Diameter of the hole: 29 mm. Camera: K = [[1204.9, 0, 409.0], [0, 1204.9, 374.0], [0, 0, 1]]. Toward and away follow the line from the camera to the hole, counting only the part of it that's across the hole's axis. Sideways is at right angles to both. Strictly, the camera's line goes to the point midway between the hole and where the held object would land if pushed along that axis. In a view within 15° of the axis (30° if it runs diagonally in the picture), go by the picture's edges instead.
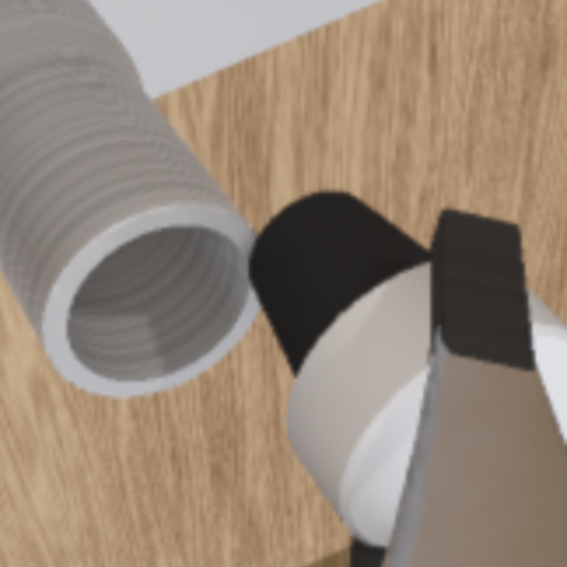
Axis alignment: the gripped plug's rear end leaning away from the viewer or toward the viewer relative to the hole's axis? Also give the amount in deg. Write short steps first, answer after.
If it were straight, the gripped plug would be seen about 47° from end-on
It's seen about 47° from end-on
Its rear end leans 47 - 47 = 0°
Final answer: 0°
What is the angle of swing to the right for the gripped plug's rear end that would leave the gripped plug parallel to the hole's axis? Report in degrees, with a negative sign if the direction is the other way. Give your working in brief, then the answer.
Tip at (311, 249)
30 mm back along its center line: (413, 374)
If it were straight, that would be at (413, 374)
The difference has a component of 0.0 px to the right
At about 7.2 px/mm, that's 0.0 / 7.2 = 0.0 mm
Its rear end leans asin(0.0 / 30) = 0° that way
Final answer: 0
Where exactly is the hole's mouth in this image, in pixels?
(161, 306)
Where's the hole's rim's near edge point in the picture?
(113, 250)
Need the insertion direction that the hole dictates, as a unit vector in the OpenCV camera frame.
[-0.52, -0.63, 0.57]
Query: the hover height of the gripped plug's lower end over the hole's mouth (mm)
2.4 mm
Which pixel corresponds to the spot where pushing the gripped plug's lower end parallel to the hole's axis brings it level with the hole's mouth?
(304, 240)
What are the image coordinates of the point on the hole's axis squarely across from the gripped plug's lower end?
(168, 316)
